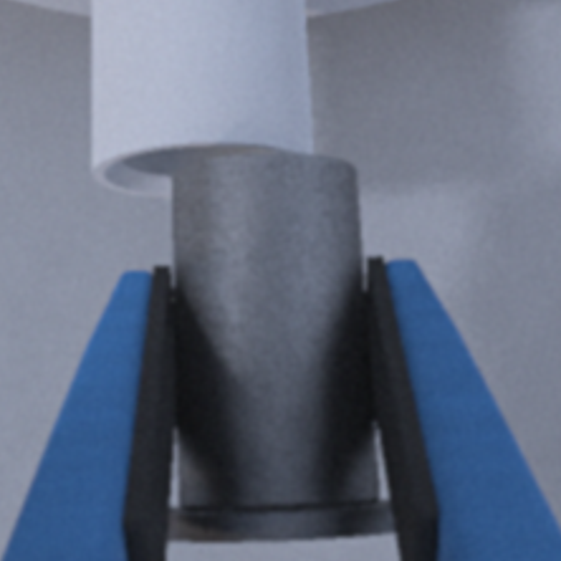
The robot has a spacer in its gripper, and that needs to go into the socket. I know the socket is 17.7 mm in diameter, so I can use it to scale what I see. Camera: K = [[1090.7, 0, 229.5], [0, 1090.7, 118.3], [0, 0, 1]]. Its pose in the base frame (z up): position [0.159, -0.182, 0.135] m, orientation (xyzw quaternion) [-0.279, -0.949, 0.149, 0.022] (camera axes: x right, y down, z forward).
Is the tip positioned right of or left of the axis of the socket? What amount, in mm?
Right, 6.0 mm
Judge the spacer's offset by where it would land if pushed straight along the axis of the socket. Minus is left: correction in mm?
-6.0 mm
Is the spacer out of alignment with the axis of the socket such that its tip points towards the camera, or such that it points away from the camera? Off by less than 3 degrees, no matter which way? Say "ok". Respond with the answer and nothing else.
ok
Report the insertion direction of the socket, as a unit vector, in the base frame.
[-0.50, -0.86, 0.00]
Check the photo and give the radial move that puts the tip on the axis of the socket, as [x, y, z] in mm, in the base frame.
[5.5, -3.2, -14.0]
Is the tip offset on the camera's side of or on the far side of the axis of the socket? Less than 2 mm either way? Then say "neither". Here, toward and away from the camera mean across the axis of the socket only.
Camera's side
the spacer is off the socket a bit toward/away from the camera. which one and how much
toward, 14.2 mm
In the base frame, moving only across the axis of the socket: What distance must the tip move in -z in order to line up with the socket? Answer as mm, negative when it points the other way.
14.0
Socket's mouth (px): (203, 173)
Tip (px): (263, 177)
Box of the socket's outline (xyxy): [120, 150, 285, 192]
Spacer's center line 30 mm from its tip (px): (280, 519)
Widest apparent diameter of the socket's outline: 165 px
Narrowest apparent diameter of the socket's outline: 41 px
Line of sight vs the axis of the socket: 76 degrees
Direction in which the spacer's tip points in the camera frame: [-0.04, -0.95, 0.30]
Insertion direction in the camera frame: [-0.04, -0.95, 0.30]
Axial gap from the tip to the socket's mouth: 4.3 mm
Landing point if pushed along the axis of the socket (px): (261, 133)
